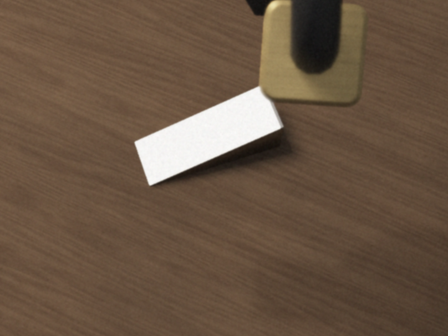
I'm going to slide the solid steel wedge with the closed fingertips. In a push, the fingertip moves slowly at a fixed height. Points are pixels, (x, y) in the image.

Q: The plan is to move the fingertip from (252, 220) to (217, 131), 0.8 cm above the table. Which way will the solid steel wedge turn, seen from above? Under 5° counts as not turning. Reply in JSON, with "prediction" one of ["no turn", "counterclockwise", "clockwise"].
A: {"prediction": "clockwise"}
